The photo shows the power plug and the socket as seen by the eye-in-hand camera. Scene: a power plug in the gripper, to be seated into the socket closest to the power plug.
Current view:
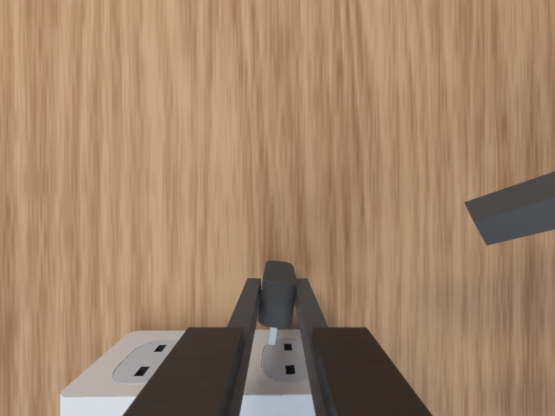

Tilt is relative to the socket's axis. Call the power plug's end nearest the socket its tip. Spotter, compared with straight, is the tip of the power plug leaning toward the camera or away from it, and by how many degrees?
Away from the camera, 3°

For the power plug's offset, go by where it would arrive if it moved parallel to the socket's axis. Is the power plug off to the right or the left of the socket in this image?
The left

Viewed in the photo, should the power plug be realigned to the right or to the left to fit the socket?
Right

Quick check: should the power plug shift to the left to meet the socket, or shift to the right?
It should shift to the right.

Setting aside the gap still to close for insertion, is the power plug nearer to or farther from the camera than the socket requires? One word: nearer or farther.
farther

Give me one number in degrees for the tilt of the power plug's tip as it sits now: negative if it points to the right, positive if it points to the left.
+7°

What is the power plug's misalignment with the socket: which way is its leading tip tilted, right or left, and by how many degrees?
Left, 7 degrees

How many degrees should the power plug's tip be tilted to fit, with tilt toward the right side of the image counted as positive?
7°
